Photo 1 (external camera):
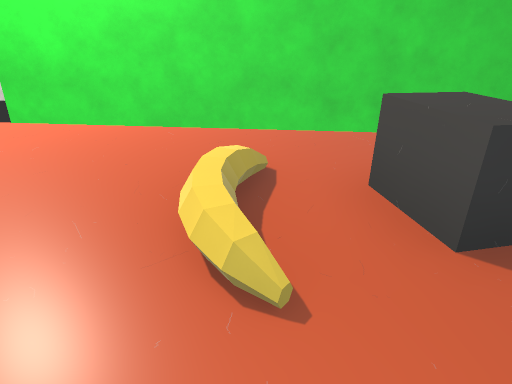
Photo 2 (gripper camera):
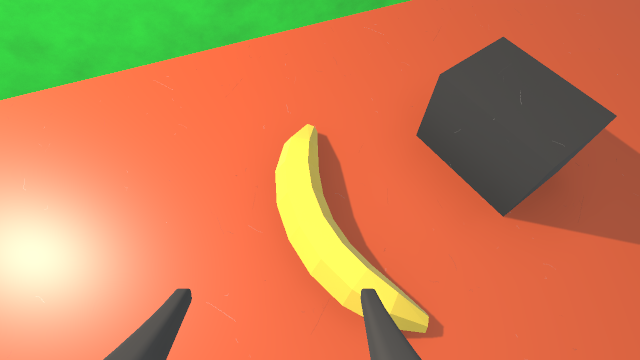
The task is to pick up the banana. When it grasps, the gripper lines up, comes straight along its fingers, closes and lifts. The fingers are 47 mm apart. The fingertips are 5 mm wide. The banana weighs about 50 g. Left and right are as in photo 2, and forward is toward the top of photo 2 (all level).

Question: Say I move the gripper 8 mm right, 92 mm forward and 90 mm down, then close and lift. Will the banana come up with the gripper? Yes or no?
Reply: Yes

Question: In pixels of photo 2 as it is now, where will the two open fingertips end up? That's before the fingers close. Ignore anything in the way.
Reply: (270, 175) and (348, 176)

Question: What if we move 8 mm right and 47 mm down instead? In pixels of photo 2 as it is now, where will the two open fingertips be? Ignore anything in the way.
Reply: (244, 324) and (366, 324)
